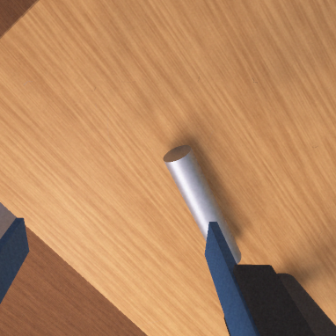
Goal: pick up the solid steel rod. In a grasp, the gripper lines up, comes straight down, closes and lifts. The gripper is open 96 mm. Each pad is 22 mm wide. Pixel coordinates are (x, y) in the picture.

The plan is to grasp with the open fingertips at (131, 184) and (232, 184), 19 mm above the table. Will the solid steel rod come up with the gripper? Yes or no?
No
